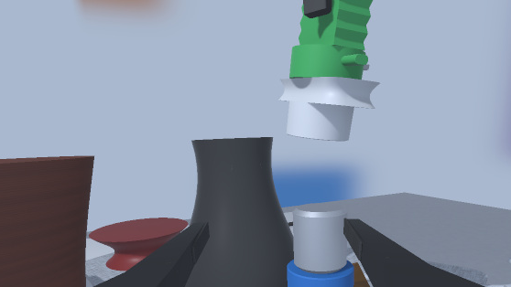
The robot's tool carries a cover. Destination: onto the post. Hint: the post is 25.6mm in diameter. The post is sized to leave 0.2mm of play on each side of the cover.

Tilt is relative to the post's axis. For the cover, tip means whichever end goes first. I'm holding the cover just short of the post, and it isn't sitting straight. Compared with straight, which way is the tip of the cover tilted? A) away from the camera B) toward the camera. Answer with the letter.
A
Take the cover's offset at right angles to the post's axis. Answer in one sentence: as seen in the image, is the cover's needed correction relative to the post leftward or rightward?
Its needed correction is rightward.
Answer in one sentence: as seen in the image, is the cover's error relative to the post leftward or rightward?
Its error is leftward.
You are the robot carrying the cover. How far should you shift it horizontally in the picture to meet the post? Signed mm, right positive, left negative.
+1.1 mm
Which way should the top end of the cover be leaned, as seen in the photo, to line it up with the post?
Left
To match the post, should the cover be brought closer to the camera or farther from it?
Closer
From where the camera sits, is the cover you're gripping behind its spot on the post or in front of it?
Behind
